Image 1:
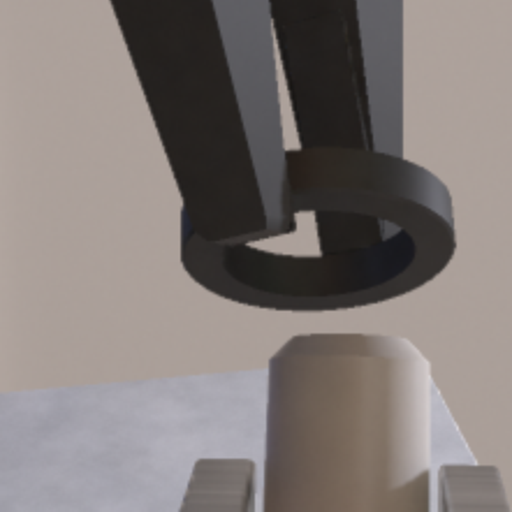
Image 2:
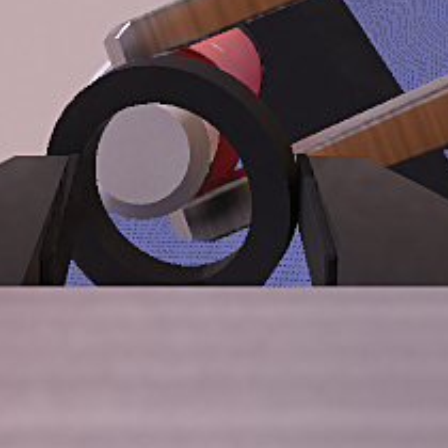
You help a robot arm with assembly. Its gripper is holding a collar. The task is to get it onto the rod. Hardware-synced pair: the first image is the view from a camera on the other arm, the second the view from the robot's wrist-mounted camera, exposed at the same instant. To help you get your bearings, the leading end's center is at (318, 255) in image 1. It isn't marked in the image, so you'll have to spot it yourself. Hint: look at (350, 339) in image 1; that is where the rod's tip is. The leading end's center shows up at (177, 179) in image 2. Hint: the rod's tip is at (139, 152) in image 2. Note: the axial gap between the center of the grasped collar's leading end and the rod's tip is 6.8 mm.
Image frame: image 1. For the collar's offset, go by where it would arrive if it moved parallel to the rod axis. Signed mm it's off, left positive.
3.0 mm

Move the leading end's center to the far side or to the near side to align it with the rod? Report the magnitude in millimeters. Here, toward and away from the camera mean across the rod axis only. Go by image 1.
Far side, 3.9 mm

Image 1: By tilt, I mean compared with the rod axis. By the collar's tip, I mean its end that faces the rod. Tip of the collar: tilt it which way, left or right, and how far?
4° to the left

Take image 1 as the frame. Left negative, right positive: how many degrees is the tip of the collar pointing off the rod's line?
4°

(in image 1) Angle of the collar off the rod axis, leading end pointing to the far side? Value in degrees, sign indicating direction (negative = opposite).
-18

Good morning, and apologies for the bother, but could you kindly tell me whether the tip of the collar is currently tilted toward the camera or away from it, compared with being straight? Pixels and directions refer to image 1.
Toward
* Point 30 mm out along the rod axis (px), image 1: (357, 19)
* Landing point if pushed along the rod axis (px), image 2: (184, 167)
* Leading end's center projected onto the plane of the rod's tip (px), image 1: (316, 334)

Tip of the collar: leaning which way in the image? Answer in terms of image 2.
Right

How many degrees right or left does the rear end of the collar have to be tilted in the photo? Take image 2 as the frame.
15° right.
